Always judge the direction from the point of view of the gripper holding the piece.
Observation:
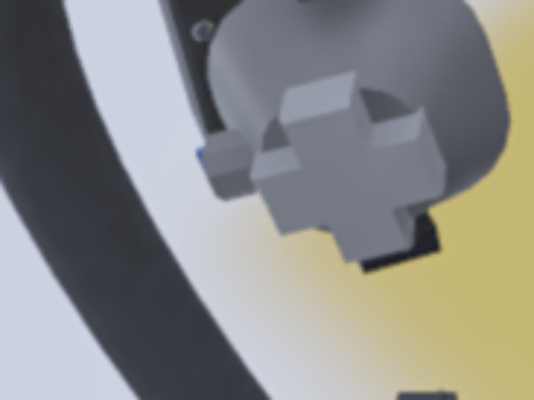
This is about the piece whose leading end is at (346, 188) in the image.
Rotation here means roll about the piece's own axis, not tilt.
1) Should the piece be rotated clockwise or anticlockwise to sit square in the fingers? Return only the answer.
Anticlockwise
